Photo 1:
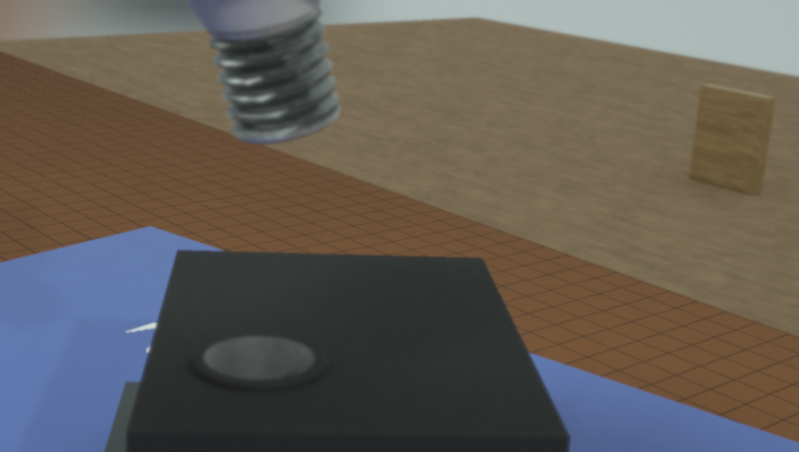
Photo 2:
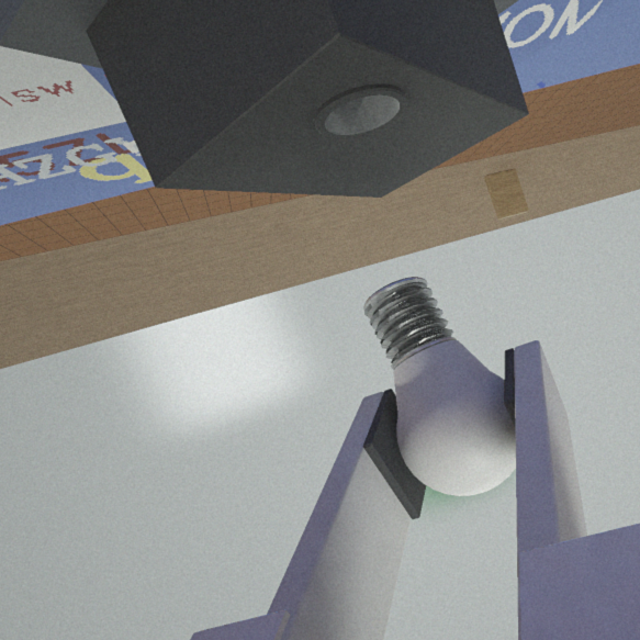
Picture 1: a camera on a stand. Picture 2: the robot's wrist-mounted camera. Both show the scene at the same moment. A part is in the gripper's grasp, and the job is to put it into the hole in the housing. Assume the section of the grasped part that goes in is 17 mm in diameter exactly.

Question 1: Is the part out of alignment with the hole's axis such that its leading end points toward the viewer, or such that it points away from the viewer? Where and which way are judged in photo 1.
away

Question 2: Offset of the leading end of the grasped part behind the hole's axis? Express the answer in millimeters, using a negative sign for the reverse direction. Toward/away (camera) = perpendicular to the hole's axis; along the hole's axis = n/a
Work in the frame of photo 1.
-8

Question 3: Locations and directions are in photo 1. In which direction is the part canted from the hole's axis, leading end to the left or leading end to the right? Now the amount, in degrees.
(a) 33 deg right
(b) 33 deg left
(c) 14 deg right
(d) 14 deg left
c

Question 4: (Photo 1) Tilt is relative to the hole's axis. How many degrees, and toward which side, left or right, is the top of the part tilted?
14 degrees, left
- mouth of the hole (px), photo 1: (259, 356)
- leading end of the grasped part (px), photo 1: (286, 122)
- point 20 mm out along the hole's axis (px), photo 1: (262, 240)
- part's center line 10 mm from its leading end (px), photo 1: (272, 59)
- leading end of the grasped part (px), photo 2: (394, 294)
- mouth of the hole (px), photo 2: (362, 116)
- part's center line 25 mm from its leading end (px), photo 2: (442, 388)
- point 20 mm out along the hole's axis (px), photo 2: (394, 201)
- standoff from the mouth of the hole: 41 mm
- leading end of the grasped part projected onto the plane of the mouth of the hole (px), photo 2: (327, 117)
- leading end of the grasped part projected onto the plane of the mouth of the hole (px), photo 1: (279, 377)
